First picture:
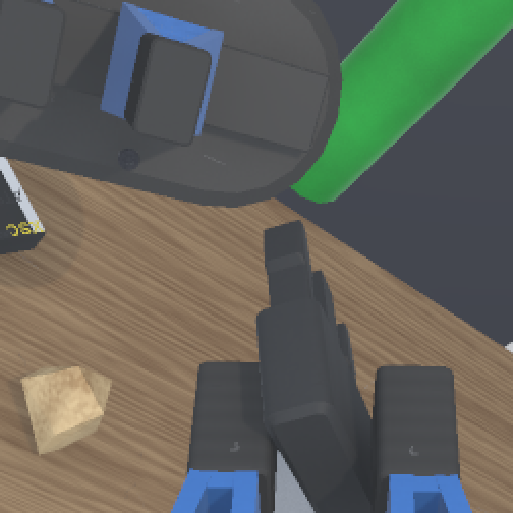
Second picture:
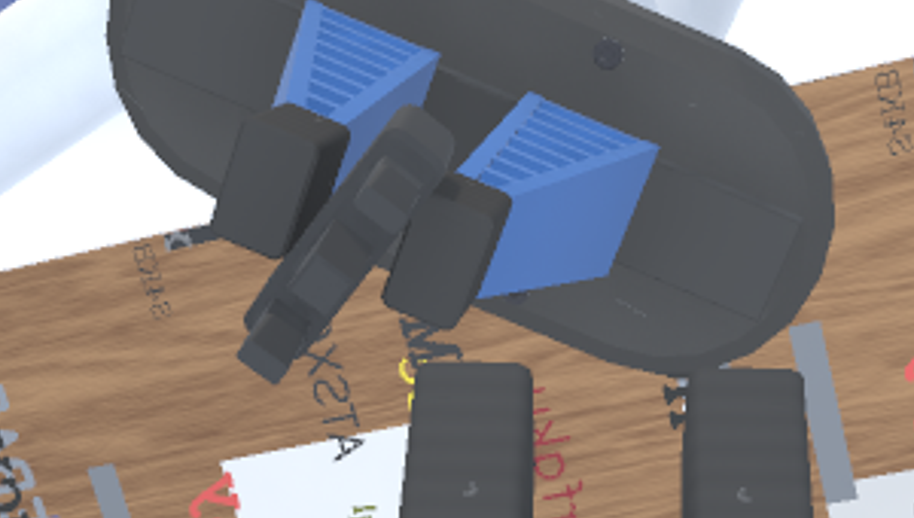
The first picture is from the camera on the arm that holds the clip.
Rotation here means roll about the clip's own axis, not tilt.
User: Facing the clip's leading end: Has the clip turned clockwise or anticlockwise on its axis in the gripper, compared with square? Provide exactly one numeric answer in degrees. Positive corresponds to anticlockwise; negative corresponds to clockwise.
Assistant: -17.5
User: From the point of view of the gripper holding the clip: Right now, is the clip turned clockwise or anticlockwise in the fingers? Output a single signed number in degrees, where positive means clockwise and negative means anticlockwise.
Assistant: -17.5
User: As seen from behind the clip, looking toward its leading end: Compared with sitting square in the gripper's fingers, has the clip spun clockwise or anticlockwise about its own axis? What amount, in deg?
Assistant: Anticlockwise, 17.5°
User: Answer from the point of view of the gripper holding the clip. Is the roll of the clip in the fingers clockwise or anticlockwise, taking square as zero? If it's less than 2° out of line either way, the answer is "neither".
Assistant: Anticlockwise
